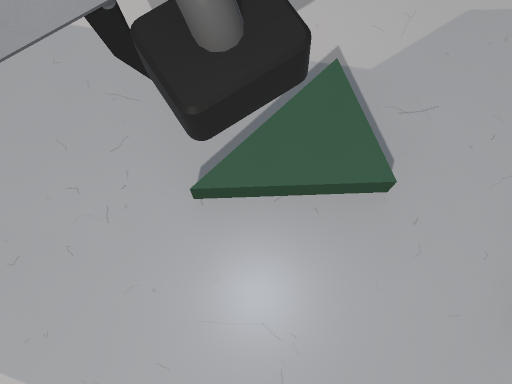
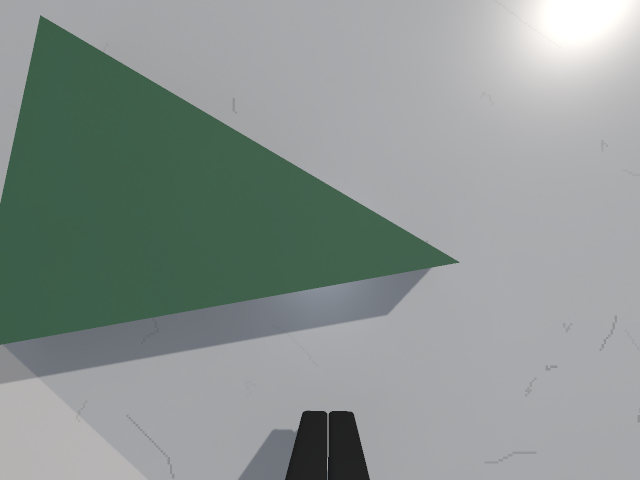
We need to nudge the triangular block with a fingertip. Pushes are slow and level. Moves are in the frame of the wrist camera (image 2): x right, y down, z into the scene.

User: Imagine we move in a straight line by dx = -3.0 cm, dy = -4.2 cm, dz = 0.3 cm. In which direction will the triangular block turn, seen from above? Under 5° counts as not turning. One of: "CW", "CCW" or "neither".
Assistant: neither
